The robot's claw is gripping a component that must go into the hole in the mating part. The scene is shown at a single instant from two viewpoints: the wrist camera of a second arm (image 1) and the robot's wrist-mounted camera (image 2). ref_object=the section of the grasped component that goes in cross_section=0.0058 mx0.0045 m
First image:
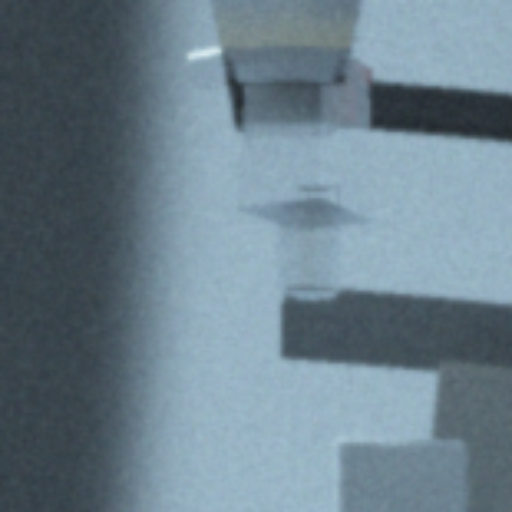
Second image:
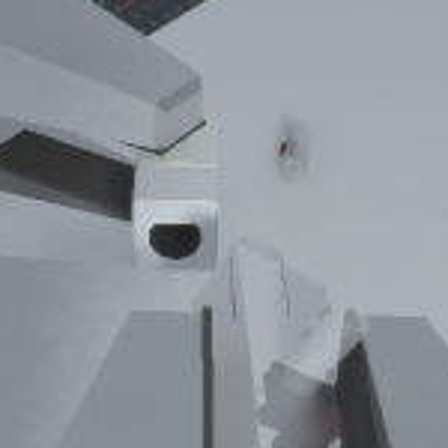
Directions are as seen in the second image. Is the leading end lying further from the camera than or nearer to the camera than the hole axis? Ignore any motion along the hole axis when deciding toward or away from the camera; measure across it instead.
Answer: Nearer

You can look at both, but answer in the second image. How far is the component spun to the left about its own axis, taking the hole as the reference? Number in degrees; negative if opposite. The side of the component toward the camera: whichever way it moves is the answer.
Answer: -30

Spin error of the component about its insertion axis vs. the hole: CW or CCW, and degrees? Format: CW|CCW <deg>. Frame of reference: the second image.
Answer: CW 30

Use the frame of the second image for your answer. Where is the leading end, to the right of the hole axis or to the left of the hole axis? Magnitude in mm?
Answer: Right, 9 mm

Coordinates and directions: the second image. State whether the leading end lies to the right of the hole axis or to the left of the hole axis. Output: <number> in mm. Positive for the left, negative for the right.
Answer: -9

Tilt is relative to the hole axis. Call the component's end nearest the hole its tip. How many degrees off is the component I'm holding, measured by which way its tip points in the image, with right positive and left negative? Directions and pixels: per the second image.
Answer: -2°

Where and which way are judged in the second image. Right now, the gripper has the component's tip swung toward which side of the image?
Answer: Left
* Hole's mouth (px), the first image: x=397, y=439
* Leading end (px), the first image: x=306, y=295
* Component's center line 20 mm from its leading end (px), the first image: x=308, y=89
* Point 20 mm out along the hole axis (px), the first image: x=397, y=206
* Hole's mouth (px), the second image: x=175, y=237
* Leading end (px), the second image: x=253, y=251
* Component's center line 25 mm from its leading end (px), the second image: x=273, y=411
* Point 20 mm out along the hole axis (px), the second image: x=172, y=342
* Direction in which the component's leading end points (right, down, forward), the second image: [-0.02, -0.68, 0.73]
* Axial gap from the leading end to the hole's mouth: 13 mm
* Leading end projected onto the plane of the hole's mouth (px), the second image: x=249, y=187
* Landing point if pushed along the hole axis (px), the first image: x=306, y=439
